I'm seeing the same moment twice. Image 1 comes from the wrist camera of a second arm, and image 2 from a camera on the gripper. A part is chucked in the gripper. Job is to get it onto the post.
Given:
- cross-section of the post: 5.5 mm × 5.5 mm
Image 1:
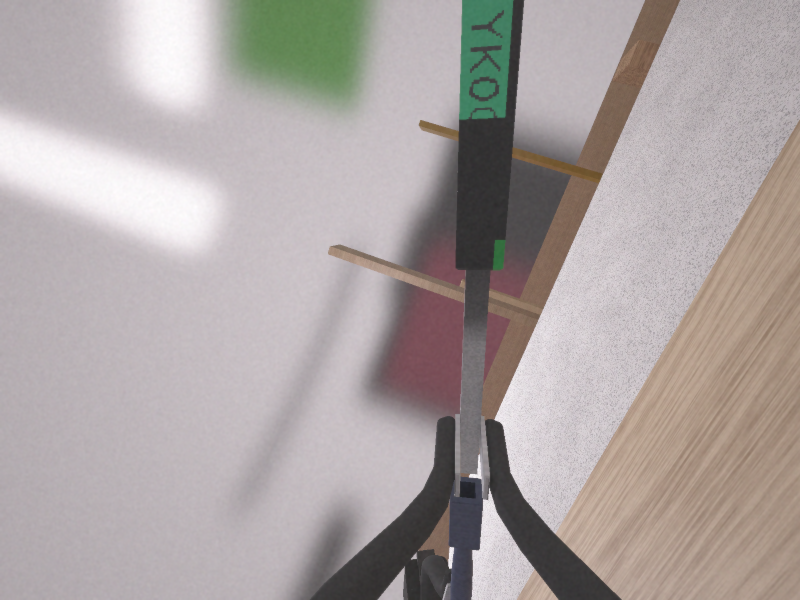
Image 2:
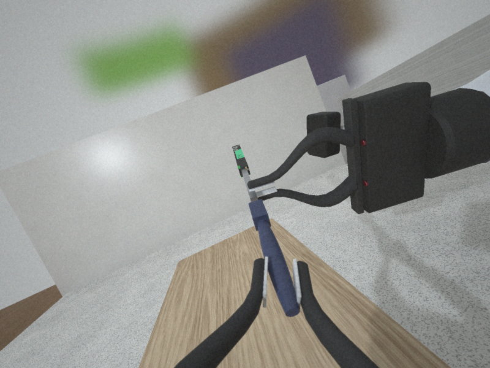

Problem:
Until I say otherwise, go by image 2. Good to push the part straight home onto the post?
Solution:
Yes. It's lined up and straight, so slide it straight on.
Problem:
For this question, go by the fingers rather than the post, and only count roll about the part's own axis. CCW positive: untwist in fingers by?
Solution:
-14°
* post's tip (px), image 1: (467, 466)
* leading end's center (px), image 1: (466, 489)
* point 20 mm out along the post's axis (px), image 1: (465, 512)
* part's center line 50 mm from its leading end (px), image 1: (461, 588)
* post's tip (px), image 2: (254, 200)
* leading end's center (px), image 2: (256, 206)
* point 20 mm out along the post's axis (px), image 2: (259, 214)
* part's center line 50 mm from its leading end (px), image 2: (273, 254)
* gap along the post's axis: 9.8 mm
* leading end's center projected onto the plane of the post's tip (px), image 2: (254, 200)
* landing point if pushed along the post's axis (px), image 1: (467, 466)
